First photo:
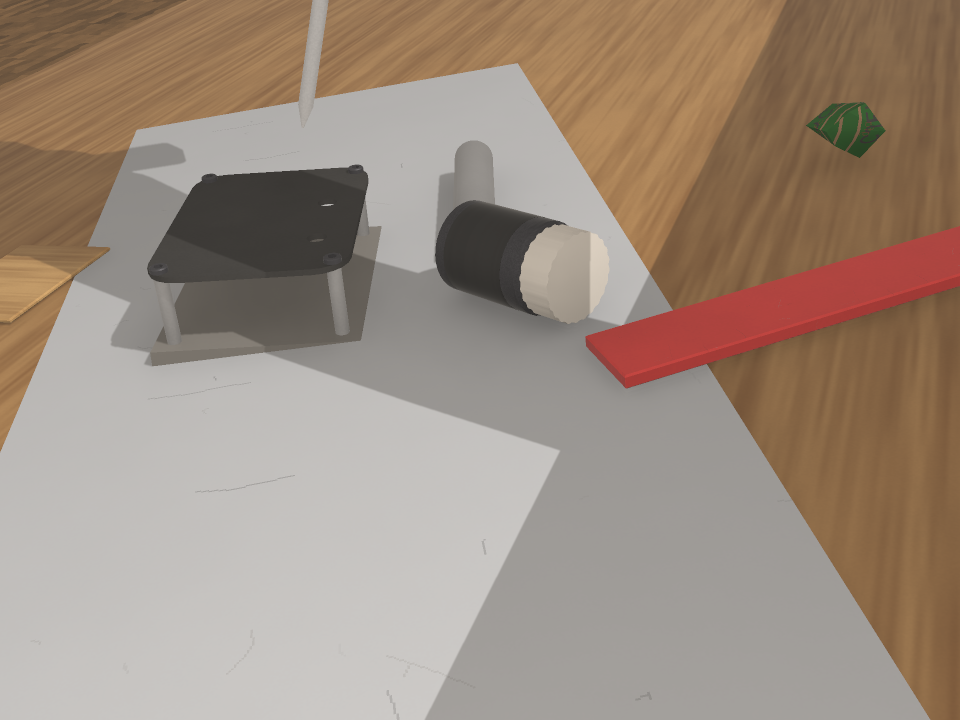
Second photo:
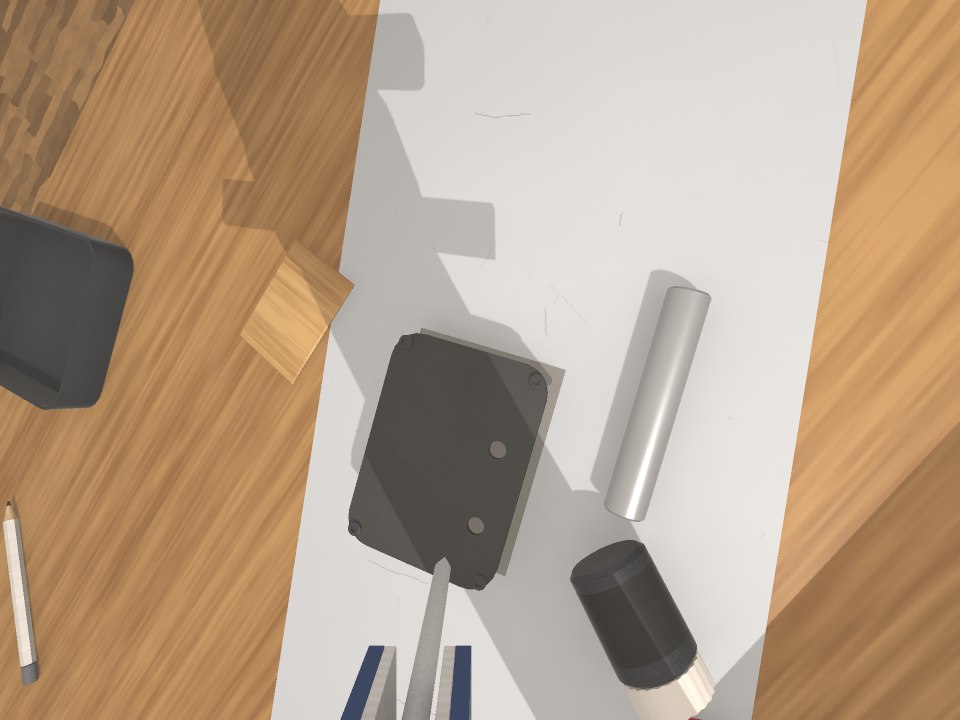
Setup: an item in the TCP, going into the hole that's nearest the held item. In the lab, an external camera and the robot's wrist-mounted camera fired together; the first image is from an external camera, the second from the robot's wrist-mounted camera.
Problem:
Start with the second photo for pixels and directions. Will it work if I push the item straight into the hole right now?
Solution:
No. Swing the item's tail end 16° to the left, pivoting on its leading end. Move the item 0.9 mm to the left and 1.8 mm toward the bottom of the picture. Then push it straight in.
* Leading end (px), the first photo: [302, 127]
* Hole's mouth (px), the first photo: [316, 237]
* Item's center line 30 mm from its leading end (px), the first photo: [315, 38]
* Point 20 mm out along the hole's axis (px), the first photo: [308, 184]
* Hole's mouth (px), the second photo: [475, 526]
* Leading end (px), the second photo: [444, 558]
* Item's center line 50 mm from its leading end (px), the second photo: [427, 651]
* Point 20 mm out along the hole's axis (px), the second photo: [460, 543]
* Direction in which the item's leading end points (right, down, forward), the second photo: [0.00, 0.00, 1.00]
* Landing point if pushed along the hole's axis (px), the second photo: [477, 522]
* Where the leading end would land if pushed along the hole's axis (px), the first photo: [318, 235]

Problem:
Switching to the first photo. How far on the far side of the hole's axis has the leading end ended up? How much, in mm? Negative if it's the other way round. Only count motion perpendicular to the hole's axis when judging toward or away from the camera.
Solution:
1.9
